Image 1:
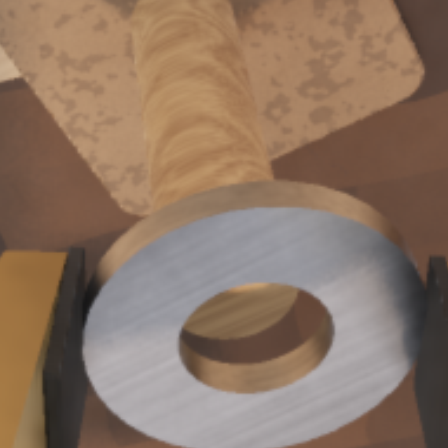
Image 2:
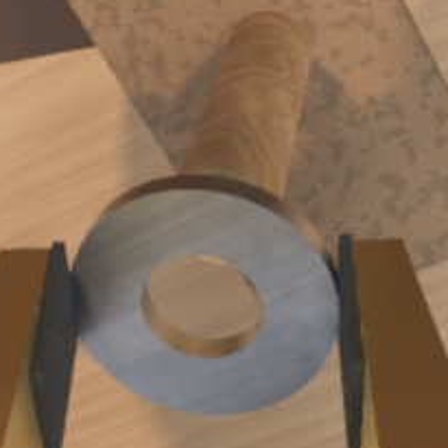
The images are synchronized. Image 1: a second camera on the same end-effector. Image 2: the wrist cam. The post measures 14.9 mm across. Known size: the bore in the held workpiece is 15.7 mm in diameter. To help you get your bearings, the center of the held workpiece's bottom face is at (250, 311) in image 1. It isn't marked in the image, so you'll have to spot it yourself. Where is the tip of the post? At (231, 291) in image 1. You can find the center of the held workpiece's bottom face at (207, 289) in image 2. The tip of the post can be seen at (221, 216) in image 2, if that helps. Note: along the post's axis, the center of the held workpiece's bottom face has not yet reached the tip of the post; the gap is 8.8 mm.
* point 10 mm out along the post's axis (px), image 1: (243, 357)
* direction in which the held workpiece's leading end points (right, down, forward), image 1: [-0.08, -0.65, 0.75]
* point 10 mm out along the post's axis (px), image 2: (209, 258)
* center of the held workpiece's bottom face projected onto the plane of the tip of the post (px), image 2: (218, 251)
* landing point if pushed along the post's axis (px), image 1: (239, 253)

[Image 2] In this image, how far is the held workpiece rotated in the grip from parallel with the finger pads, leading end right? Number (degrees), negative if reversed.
7

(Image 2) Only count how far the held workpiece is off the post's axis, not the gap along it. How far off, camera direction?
5.5 mm too far from the camera.

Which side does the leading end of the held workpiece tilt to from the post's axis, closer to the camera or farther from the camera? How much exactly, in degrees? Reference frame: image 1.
0°
